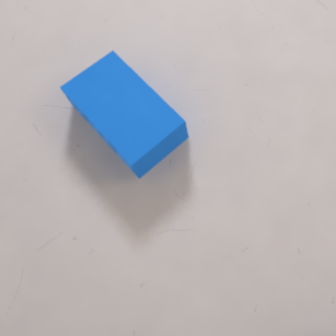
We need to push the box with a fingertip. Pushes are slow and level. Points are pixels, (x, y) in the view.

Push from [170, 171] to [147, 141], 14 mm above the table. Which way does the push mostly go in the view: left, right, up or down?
up

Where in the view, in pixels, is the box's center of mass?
[125, 112]

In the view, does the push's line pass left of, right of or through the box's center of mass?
Through it

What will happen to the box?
It slides along with almost no turn.
